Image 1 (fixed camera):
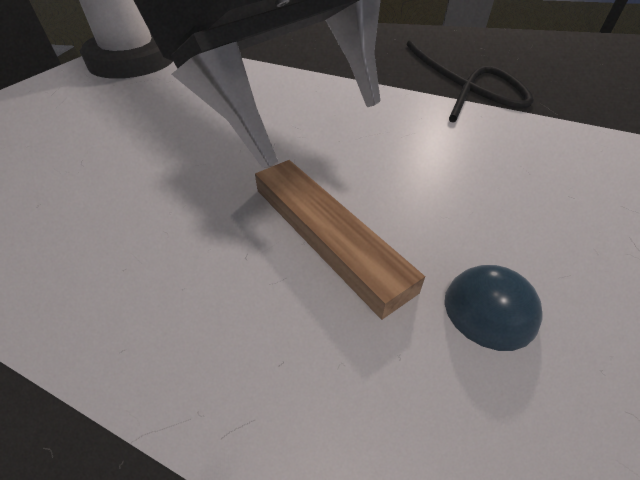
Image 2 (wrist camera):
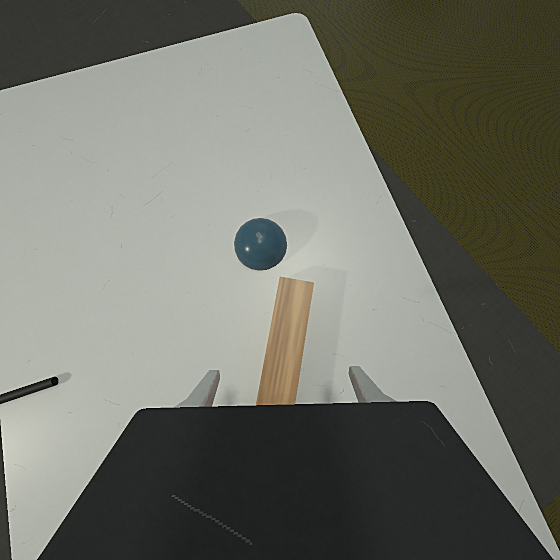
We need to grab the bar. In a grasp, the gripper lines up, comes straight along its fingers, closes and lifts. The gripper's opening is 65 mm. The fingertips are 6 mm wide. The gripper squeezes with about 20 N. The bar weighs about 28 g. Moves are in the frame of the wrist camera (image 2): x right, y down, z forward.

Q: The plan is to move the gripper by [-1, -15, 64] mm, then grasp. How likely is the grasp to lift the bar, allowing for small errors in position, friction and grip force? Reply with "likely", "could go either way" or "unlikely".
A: likely

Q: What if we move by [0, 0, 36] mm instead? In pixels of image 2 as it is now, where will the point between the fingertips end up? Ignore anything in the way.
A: [283, 352]

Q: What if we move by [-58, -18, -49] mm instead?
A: [101, 371]
